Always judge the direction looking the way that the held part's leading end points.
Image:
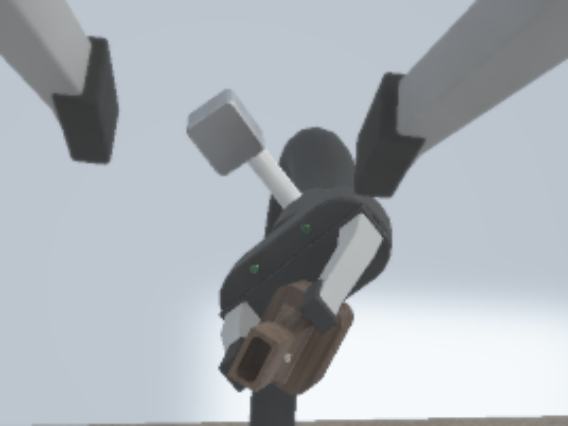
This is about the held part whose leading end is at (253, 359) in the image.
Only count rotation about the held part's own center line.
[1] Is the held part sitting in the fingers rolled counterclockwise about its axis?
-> no
